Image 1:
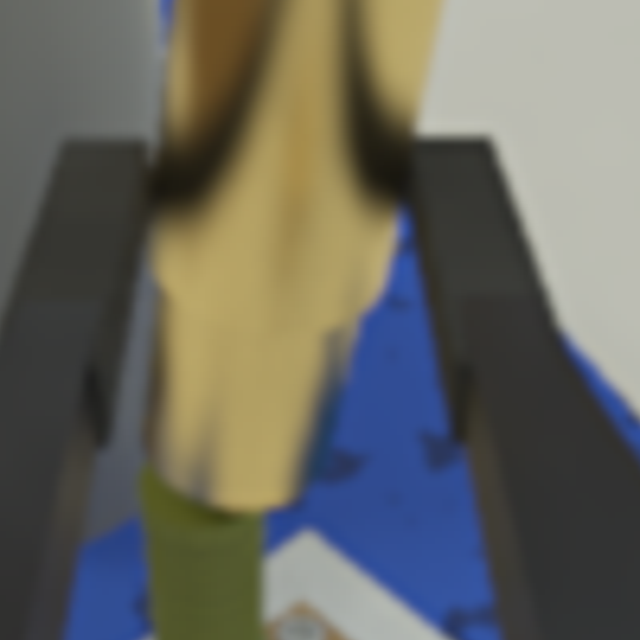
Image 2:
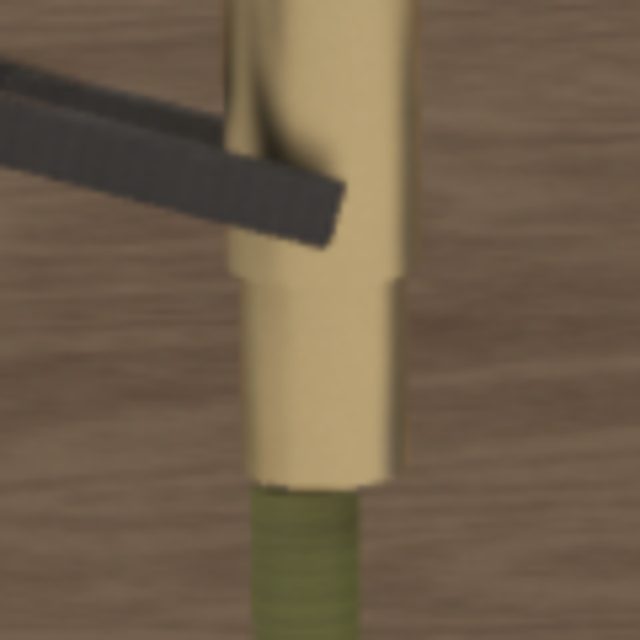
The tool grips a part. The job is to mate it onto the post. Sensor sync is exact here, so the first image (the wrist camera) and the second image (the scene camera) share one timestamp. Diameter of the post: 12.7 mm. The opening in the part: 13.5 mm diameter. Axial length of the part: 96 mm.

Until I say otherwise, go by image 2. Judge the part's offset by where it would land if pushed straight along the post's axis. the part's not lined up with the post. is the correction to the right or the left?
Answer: to the left
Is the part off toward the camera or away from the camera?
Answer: toward the camera
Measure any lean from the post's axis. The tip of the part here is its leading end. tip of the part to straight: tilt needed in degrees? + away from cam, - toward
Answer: -8°
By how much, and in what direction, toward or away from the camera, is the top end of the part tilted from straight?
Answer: 8° toward the camera
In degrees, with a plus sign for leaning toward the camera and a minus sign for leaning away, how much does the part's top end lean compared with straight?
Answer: +8°
